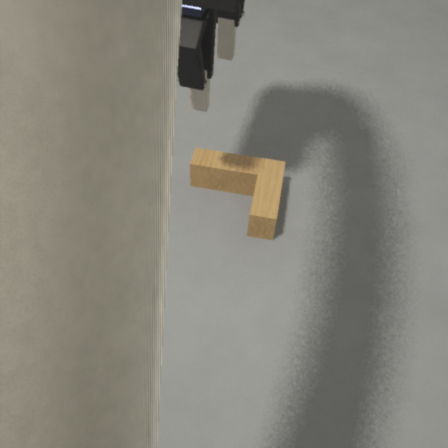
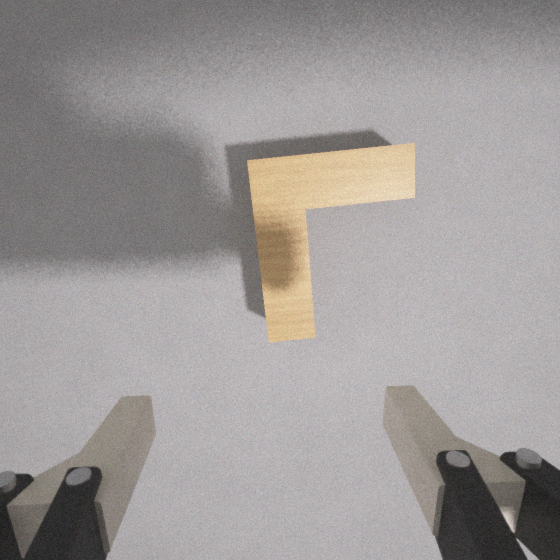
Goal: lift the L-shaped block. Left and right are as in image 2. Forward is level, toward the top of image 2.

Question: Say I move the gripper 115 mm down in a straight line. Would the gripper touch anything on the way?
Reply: Yes.
